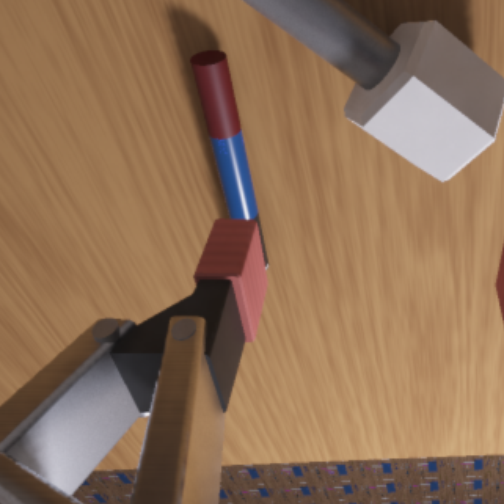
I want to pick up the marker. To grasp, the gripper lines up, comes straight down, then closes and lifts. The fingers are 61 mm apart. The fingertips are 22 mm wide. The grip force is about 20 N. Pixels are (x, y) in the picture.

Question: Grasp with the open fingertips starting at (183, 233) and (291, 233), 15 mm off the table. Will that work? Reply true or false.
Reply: false
